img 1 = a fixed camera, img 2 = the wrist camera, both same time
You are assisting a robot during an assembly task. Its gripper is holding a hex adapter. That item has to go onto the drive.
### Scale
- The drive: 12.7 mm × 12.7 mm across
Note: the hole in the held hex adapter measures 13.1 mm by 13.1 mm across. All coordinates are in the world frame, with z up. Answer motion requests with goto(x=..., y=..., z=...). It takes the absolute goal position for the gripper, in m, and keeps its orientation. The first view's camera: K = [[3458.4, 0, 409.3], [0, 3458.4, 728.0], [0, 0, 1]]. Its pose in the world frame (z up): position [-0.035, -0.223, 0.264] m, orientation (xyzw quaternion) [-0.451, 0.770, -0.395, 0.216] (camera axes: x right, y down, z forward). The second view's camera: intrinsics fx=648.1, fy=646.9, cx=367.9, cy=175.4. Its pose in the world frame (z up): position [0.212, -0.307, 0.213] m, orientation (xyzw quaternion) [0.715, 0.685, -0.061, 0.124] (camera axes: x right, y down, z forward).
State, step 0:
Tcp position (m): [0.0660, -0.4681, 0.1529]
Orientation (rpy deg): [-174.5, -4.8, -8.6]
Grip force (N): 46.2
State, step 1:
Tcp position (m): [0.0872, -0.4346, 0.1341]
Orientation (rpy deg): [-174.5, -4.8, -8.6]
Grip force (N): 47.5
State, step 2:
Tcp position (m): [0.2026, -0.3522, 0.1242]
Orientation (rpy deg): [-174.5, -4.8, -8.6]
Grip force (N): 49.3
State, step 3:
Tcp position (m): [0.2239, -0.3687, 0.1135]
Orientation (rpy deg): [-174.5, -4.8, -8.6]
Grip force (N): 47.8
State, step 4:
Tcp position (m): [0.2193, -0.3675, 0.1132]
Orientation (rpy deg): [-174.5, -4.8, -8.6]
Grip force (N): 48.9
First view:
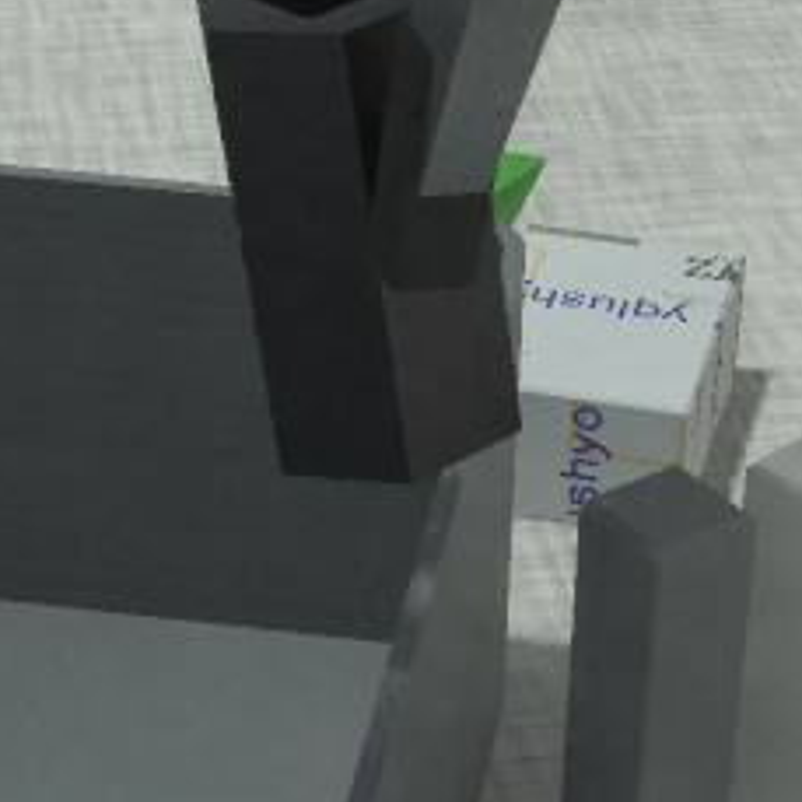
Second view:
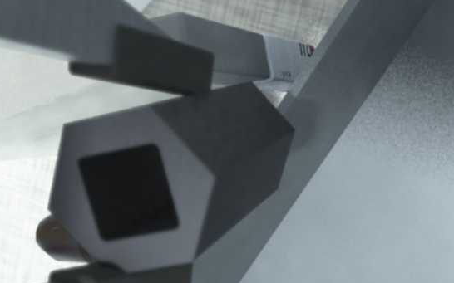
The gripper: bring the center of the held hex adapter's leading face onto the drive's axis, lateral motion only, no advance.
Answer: goto(x=0.1972, y=-0.3853, z=0.1132)
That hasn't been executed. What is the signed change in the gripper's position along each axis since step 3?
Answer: [-0.0046, 0.0012, -0.0003]
